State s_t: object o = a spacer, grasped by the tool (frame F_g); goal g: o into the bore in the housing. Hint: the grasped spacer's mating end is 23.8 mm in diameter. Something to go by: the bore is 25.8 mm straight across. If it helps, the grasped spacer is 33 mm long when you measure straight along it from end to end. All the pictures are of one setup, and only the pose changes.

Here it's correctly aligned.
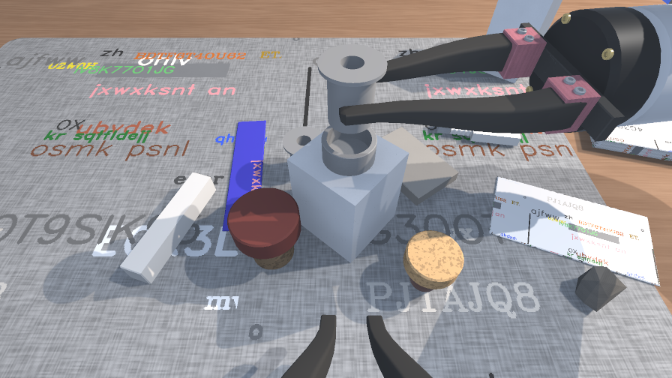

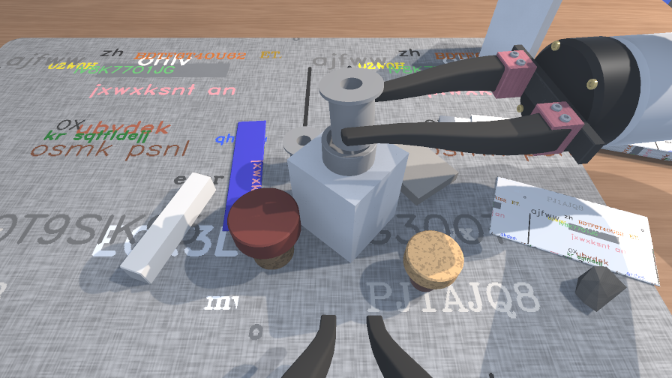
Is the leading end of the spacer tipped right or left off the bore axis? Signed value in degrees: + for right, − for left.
4
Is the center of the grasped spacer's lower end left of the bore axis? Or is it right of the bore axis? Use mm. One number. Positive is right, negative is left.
2.1

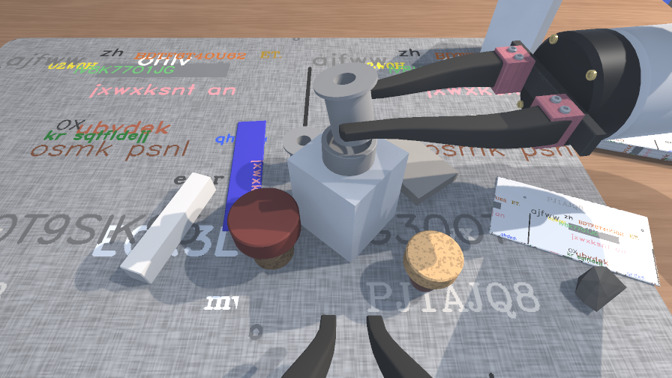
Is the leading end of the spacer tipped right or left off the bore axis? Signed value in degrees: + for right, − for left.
10
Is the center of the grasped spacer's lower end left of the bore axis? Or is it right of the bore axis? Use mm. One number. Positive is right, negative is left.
2.5

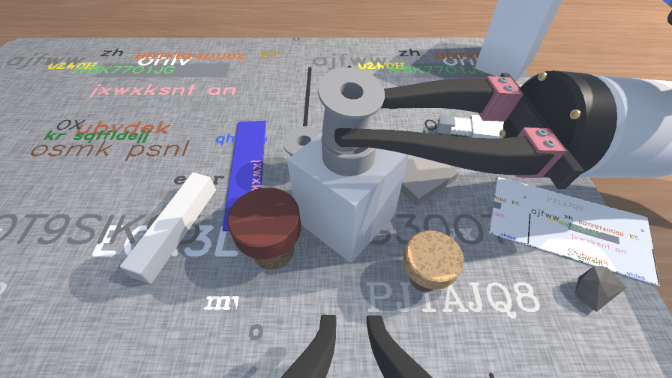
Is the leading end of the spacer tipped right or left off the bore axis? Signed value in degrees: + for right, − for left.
-7
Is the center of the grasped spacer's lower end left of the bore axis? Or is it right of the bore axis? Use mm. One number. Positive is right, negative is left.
-3.5

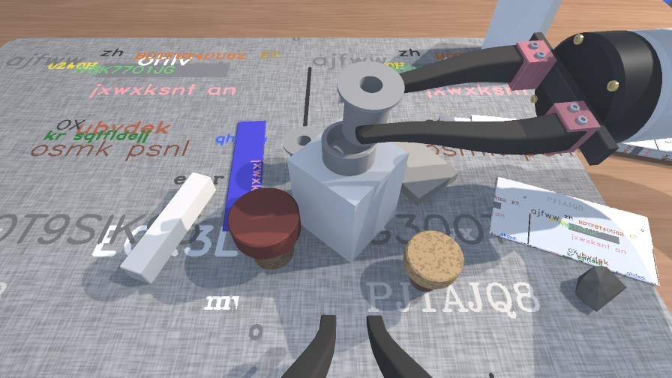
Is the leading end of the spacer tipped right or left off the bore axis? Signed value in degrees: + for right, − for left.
-3
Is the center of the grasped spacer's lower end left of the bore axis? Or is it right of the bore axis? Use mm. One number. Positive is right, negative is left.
7.6

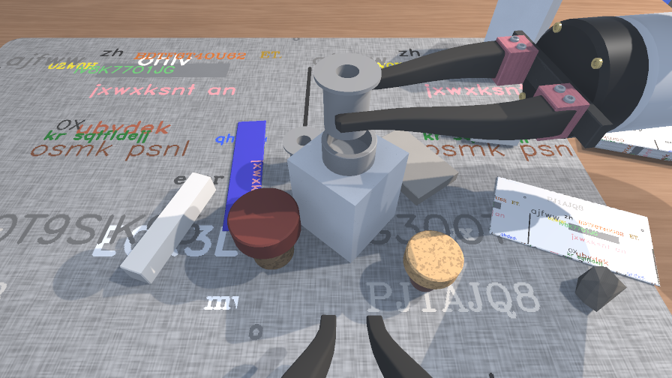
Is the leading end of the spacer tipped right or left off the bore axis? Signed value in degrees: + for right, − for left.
0
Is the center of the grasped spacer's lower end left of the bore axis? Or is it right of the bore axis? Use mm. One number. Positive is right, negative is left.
-2.1

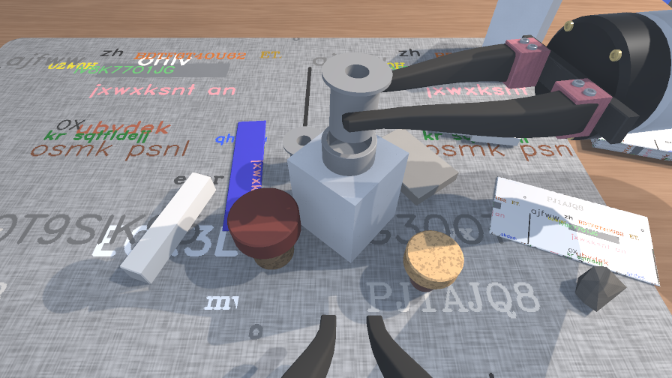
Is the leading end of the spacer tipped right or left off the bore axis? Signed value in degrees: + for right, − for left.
-2
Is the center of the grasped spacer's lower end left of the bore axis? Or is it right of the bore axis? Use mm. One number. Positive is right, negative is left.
1.0

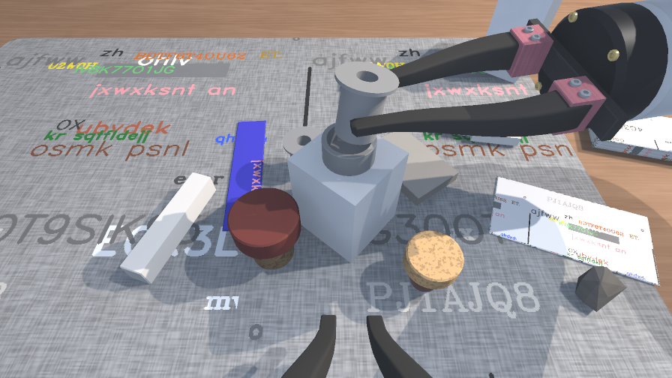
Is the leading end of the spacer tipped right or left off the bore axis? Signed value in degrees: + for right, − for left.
-7
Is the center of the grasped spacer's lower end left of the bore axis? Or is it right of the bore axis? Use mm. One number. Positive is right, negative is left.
3.4
